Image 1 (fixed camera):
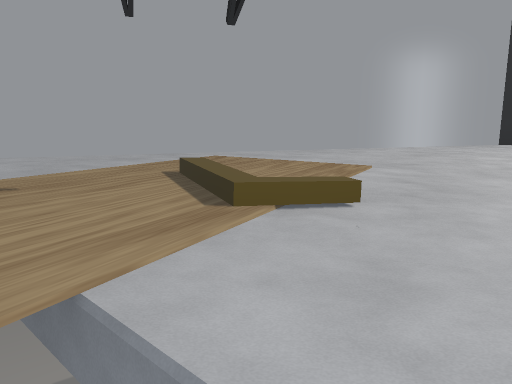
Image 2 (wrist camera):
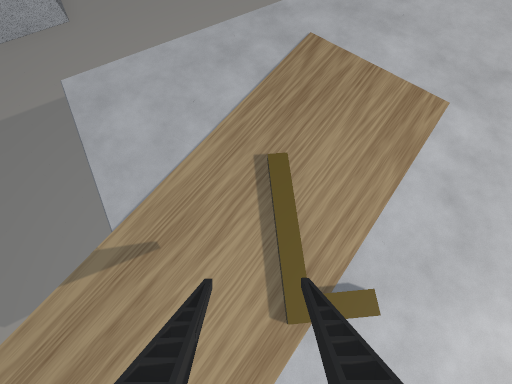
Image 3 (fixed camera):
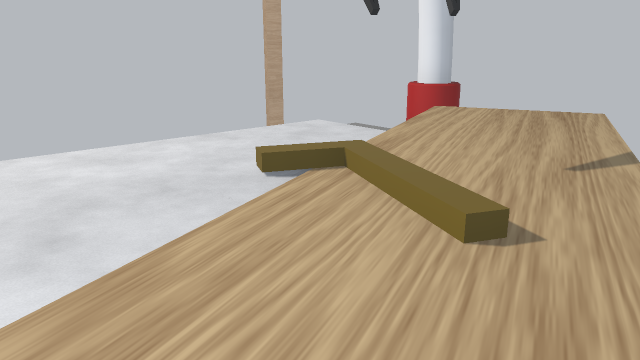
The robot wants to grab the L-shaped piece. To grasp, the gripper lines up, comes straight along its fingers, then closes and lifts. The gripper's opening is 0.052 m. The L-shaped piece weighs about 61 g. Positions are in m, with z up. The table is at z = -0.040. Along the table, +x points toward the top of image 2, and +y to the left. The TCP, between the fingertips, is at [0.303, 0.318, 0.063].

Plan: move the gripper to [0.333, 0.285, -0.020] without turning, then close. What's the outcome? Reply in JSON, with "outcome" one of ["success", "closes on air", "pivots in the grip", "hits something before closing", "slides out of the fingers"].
{"outcome": "closes on air"}

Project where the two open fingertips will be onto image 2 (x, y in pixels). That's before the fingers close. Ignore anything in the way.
[264, 254] and [321, 254]
